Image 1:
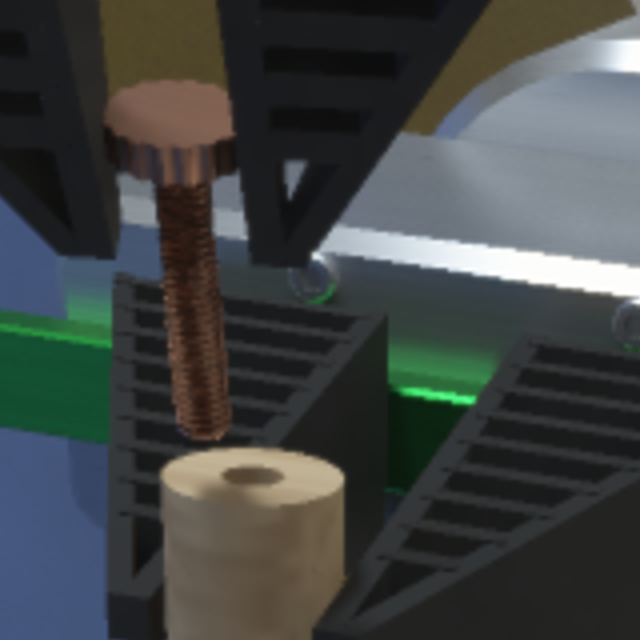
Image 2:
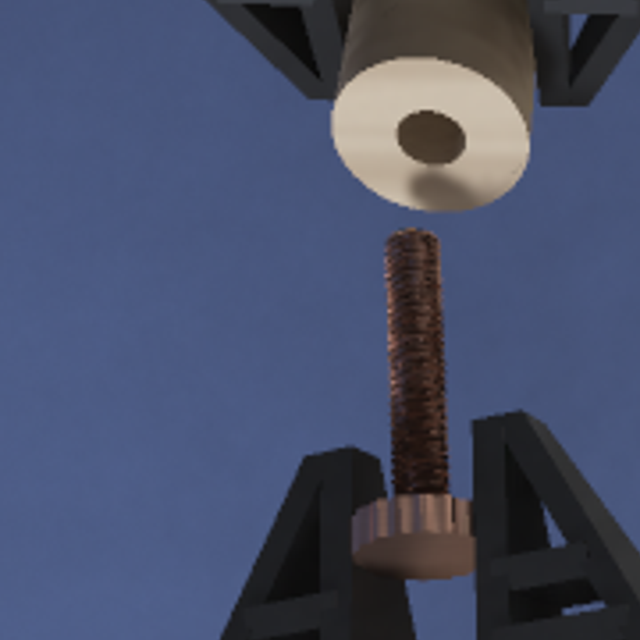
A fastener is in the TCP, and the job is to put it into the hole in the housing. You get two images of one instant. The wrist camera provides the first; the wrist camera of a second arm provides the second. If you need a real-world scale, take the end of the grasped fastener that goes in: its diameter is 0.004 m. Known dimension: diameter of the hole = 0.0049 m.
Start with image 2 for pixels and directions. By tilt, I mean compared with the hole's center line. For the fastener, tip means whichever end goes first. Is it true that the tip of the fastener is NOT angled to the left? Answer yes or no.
no
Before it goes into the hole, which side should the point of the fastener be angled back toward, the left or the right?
It should be angled back toward the right.
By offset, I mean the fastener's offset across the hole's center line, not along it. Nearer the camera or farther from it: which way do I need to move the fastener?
Nearer the camera.
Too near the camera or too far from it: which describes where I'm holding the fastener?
Too far from it.
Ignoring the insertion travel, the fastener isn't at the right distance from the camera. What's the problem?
It's too far from the camera.
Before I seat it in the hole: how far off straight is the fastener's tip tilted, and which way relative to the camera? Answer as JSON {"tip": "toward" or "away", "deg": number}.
{"tip": "toward", "deg": 16}
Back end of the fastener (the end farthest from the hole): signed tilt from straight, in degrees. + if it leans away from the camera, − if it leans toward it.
16°
